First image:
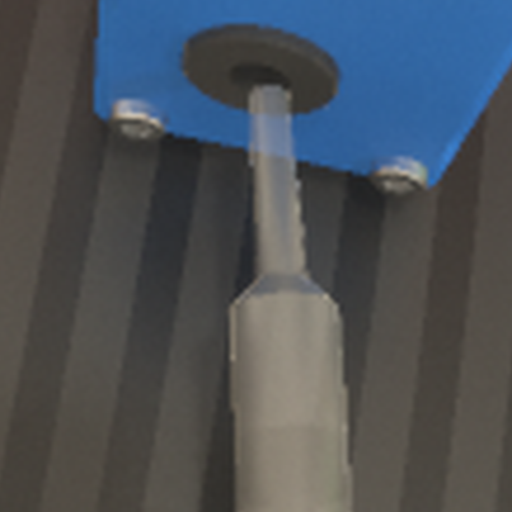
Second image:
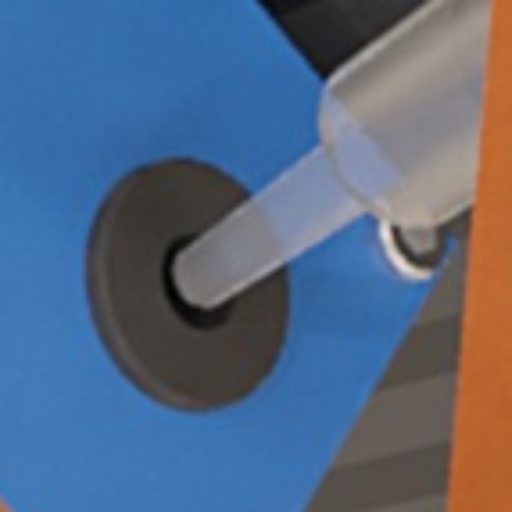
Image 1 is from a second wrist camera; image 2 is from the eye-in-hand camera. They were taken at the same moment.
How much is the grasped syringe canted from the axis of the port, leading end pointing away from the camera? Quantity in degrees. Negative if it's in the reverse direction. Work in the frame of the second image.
7
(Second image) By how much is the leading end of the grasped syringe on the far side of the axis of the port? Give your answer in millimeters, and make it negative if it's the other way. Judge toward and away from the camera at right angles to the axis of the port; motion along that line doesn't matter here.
-2
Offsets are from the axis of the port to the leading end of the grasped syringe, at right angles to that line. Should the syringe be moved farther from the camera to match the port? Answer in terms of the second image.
Yes
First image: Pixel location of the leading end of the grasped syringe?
(268, 93)
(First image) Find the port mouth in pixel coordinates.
(258, 79)
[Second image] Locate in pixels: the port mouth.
(200, 280)
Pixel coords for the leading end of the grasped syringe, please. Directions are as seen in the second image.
(200, 277)
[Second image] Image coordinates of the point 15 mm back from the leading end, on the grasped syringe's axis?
(324, 191)
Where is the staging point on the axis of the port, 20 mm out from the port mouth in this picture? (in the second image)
(414, 217)
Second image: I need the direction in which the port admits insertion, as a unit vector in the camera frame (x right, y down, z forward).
[-0.66, 0.33, 0.68]
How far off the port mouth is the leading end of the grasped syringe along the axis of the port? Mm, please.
2 mm
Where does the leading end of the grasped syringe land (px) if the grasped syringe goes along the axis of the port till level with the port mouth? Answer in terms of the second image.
(179, 283)
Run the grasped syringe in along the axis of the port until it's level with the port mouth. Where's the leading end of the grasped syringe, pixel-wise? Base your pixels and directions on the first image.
(271, 75)
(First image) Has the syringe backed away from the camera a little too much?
No
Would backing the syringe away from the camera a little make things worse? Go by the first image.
No
